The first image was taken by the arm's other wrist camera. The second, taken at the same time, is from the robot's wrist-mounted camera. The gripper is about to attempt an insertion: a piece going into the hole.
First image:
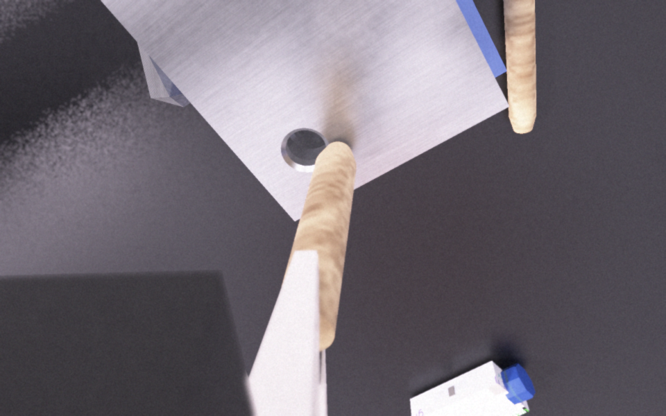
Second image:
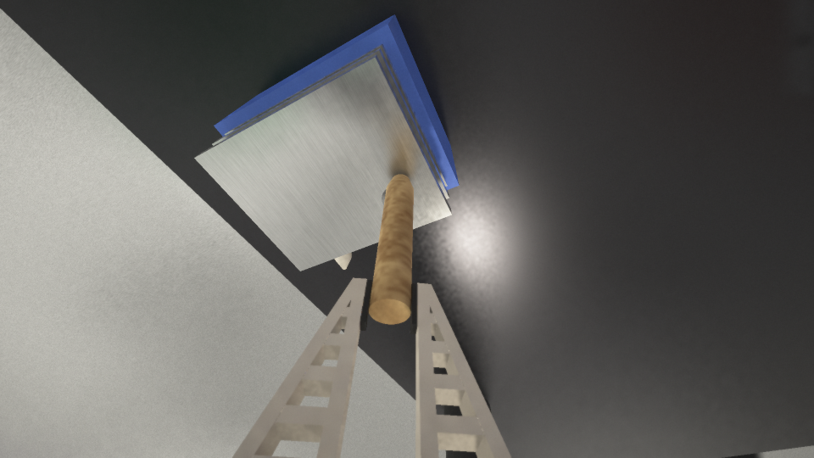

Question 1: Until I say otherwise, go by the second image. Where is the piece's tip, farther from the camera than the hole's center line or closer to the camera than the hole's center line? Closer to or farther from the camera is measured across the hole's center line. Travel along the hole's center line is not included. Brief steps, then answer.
The second image: tip at (400, 182), hole at (397, 199)
The first image: tip at (338, 154), hole at (305, 150)
Let g be the gap along the axis, d the offset away from the second image's camera, and s the offset to the right in the second image
s ≈ 0.7 mm
In the second image it looks -7.9 mm out along the axis: 0.53 g + 0.85 d = -7.9
In the first image it looks 10.1 mm across the axis (right is positive): -0.97 d + 0.26 s = 10.1
Solving: g = 1.5 mm, d = -10.2 mm
Final answer: closer
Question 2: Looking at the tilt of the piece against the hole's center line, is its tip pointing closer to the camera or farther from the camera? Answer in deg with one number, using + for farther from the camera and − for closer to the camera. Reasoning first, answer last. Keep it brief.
Tip at (400, 182)
50 mm back along its center line: (394, 260)
If it were straight, that would be at (395, 254)
The difference has a component of 6.1 px farther from the camera
At about 2.2 px/mm, that's 6.1 / 2.2 = 2.8 mm
Its rear end leans asin(2.8 / 50) = 3° that way, so its tip points closer to the camera
Final answer: -3
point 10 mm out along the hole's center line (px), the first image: (302, 166)
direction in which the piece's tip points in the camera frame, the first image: [0.10, -0.57, 0.81]
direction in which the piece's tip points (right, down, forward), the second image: [0.03, -0.64, 0.76]
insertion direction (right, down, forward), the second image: [0.02, -0.60, 0.80]
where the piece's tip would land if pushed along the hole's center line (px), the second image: (400, 180)
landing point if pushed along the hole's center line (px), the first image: (338, 151)
